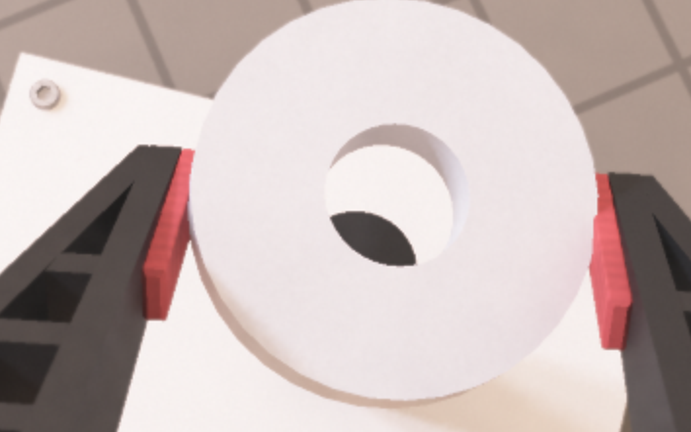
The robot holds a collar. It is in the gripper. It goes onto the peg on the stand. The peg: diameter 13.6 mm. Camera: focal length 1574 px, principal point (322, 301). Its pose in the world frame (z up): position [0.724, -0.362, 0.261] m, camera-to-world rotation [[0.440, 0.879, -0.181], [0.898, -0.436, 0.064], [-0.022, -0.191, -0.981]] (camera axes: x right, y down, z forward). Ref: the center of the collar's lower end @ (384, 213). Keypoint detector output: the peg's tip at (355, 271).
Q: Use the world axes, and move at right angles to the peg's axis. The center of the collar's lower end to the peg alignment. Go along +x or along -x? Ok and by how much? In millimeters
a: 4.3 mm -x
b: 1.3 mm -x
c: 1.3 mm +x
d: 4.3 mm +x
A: c
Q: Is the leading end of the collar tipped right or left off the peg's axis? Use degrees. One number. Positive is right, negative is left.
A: -8
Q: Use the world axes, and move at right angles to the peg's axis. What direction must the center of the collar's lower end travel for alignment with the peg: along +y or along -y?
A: -y
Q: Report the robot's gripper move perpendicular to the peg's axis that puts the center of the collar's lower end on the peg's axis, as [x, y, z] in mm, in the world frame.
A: [1.3, -3.9, 0.0]
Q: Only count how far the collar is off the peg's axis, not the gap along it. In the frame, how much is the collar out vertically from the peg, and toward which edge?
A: 2.9 mm, toward the top edge
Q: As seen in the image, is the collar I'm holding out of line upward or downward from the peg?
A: upward
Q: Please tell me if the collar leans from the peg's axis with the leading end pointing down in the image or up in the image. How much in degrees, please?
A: Up, 1°
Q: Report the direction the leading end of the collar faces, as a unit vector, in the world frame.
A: [-0.08, -0.12, -0.99]
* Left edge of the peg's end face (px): (293, 271)
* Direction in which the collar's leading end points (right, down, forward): [-0.12, 0.17, 0.98]
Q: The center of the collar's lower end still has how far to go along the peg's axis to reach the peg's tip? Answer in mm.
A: Unclear when looking along the axis: probably 1 to 19 mm. A look from the side would help.
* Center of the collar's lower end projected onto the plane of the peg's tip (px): (382, 245)
